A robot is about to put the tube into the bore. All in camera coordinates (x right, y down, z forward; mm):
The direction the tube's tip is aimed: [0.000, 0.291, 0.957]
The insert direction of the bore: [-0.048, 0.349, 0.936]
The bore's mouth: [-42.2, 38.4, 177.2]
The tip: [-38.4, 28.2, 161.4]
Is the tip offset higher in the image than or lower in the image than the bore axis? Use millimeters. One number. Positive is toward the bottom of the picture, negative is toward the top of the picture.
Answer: -4.0
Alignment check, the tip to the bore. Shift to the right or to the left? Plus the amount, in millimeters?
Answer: left, 2.9 mm
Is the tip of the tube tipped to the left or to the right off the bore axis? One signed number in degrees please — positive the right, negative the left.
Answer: +3
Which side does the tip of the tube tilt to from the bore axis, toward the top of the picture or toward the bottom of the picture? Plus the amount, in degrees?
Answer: up, 4°
